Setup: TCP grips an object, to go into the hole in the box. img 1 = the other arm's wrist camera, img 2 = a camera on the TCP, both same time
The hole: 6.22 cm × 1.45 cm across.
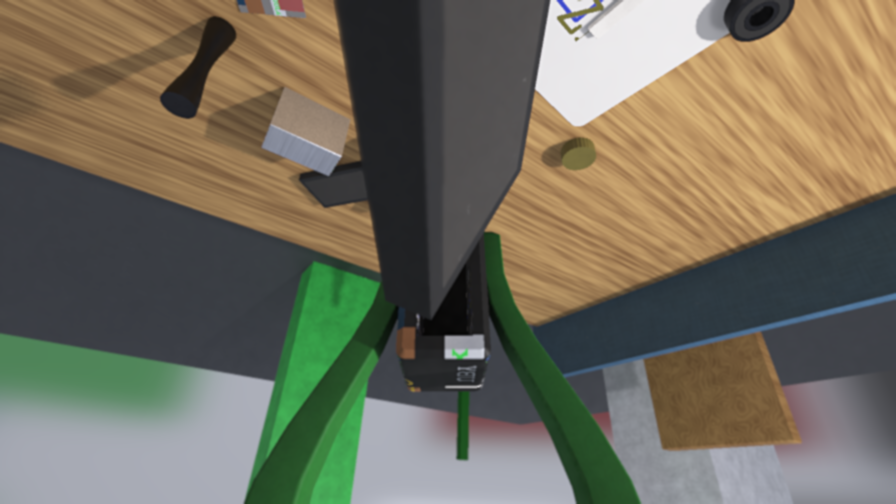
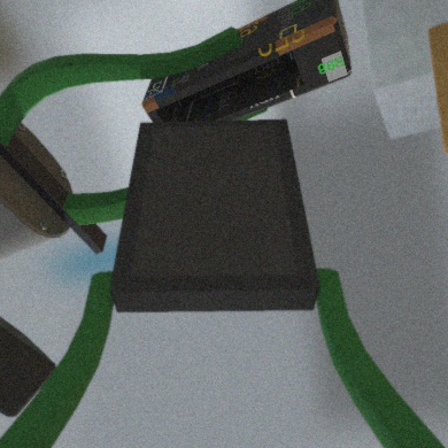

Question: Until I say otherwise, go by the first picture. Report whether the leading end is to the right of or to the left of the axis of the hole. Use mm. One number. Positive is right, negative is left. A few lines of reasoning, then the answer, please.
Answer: Leading end at (463, 228), hole at (445, 238)
Gap along the axis ≈ 13.6 mm
Pushed straight in, it lands at (462, 257)
Its miss has a component of 17.1 px right
Scale that way ≈ 3.39 px/mm
Offset = 17.1 / 3.39 = 5.0 mm
Answer: +5.0
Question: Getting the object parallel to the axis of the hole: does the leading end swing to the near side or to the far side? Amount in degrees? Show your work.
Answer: Leading end at (463, 228)
50 mm back along its center line: (475, 19)
If it were straight, that would be at (473, 37)
The difference has a component of 20.2 px to the far side
At about 3.03 px/mm, that's 20.2 / 3.03 = 6.7 mm
Its tail end leans asin(6.7 / 50) = 8° that way, so its leading end points to the near side
Answer: Far side, 8°
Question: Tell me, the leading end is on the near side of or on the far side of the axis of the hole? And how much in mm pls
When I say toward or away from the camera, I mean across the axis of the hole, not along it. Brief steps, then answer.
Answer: The first picture: leading end at (463, 228), hole at (445, 238)
The second picture: leading end at (213, 132), hole at (226, 98)
Let g be the gap along the axis, d the offset away from the first picture's camera, and s the offset to the right in the first picture
s ≈ 5.0 mm
In the first picture it looks 2.7 mm out along the axis: 0.6 g + 0.8 d - 0.03 s = 2.7
In the second picture it looks 13.8 mm out along the axis: 0.51 g - 0.49 d + 0.71 s = 13.8
Solving: g = 13.7 mm, d = -6.7 mm
Answer: Near side, 6.7 mm
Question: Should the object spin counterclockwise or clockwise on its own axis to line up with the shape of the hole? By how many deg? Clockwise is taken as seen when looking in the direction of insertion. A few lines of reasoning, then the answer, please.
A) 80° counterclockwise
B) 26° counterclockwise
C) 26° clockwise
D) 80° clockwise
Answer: Across its leading end, its midline runs from (447, 222) to (480, 233)
Matched to the hole, that would run from (445, 227) to (481, 228)
So it's rolled about 26° clockwise
Answer: B
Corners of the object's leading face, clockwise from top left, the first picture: (487, 165), (516, 173), (429, 317), (391, 301)
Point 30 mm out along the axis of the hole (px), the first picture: (444, 163)
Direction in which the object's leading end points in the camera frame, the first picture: [-0.01, 0.68, 0.74]
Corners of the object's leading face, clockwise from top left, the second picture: (142, 123), (284, 120), (281, 140), (145, 144)
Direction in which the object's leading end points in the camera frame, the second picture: [0.01, -0.76, 0.65]
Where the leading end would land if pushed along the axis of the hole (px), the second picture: (217, 113)
